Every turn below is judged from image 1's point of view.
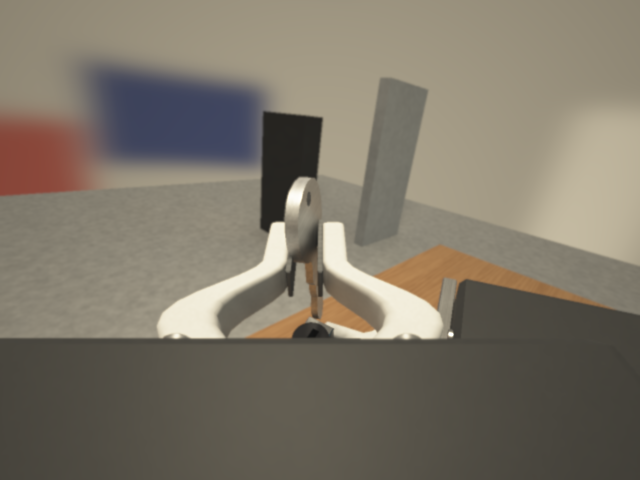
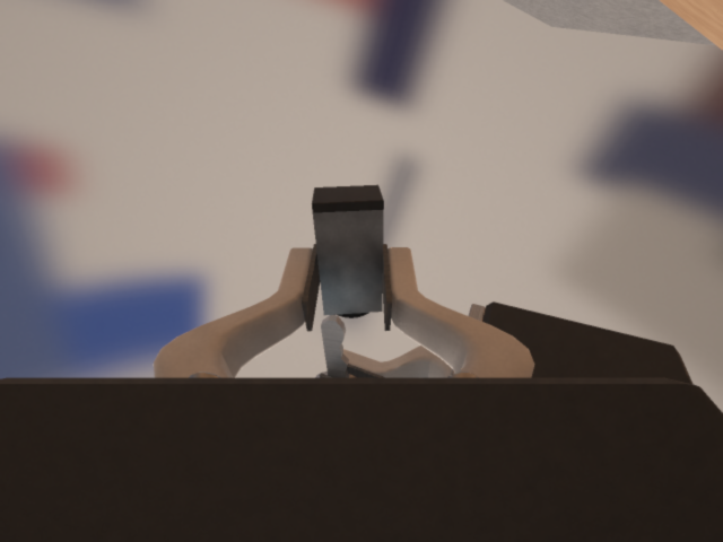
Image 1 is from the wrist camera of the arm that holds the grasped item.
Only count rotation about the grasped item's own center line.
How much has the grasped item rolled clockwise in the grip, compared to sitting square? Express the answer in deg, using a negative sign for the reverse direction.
+13
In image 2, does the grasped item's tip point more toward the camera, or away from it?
toward
